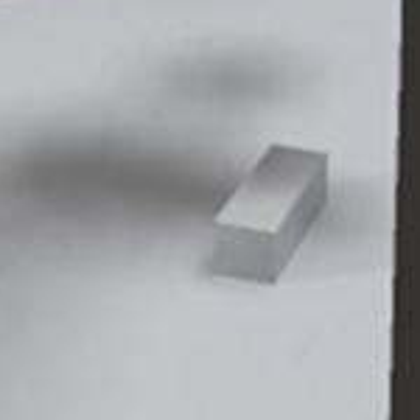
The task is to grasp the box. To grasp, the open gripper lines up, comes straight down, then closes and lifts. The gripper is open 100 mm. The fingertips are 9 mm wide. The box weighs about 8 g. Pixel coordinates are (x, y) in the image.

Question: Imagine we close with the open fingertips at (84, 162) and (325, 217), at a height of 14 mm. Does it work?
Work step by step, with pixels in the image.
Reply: Way in: clear.
The fingers overlap it by 8 mm from their tips.
Width at the pads: 22 mm
Once gripped, the pads press on it head-on.
Weight: about 8 g
Center of mass: (273, 211), 1 mm horizontally from the middle of where it's gripped
The pads can hold that.
Answer: Yes.
